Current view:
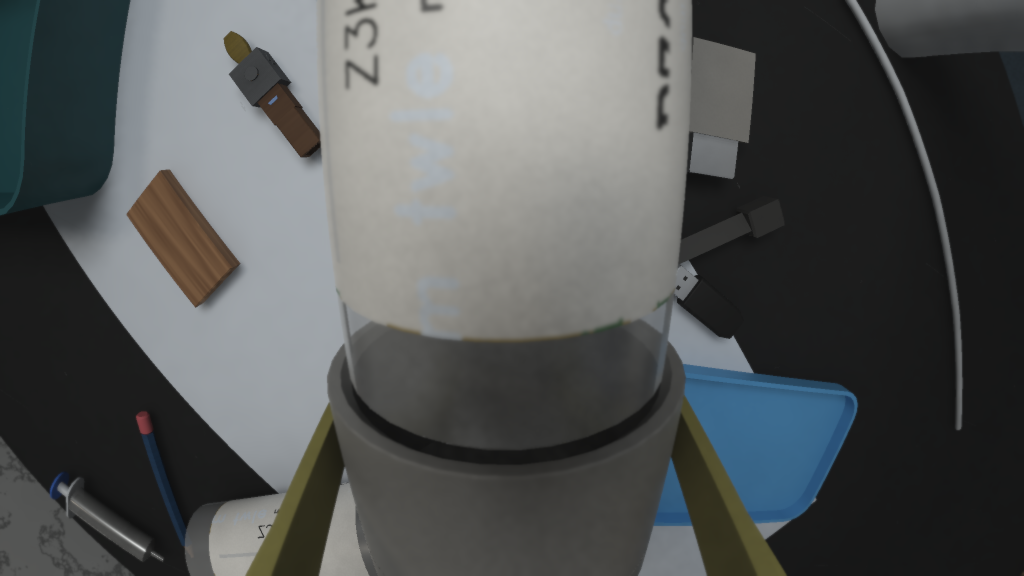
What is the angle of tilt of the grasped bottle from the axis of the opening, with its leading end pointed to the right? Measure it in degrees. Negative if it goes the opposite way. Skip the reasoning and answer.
0
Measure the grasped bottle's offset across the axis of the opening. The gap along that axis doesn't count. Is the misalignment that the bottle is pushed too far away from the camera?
No
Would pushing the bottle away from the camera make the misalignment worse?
No
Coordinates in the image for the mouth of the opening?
(505, 354)
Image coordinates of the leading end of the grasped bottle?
(506, 356)
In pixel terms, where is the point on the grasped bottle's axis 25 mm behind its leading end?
(505, 233)
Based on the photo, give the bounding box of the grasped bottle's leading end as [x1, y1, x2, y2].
[361, 300, 651, 449]
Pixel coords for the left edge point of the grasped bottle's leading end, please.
(366, 356)
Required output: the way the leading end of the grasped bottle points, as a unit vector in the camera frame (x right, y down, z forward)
[0.00, 0.93, 0.37]
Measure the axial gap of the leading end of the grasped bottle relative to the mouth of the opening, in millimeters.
2 mm
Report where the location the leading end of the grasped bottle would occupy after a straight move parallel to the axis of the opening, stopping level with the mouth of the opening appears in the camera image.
(506, 366)
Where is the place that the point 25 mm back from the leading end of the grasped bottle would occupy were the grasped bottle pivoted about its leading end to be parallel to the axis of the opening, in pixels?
(505, 233)
